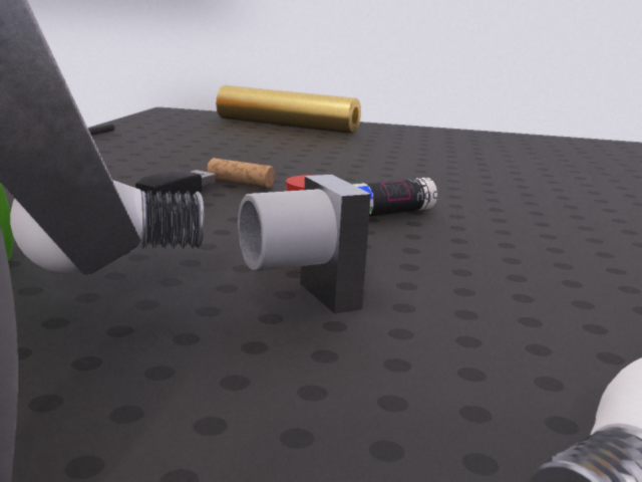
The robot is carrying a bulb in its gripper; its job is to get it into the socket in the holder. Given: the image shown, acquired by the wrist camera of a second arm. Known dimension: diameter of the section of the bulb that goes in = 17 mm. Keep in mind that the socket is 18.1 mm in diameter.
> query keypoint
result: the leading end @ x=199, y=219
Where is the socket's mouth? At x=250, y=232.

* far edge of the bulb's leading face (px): x=196, y=220
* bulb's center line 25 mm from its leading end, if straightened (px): x=112, y=226
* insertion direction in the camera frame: [0.90, -0.09, 0.42]
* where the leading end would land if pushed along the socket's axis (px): x=231, y=217

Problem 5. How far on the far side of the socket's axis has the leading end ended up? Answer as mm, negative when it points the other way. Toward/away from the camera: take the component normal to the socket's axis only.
15
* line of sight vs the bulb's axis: 81°
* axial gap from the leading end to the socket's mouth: 10 mm
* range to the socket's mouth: 19.4 cm

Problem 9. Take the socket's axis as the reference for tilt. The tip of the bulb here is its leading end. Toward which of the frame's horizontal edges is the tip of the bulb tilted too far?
Toward the bottom edge

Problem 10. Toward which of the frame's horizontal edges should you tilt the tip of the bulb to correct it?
Toward the top edge

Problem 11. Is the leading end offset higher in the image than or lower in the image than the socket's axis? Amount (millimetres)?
5 mm higher
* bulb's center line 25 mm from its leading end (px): x=110, y=219

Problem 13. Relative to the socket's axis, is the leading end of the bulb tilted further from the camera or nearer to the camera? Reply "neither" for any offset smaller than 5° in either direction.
nearer

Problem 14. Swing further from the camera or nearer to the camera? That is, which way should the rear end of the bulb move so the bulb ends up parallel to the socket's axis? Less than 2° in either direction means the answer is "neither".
nearer
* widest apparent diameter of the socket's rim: 65 px
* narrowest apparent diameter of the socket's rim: 21 px
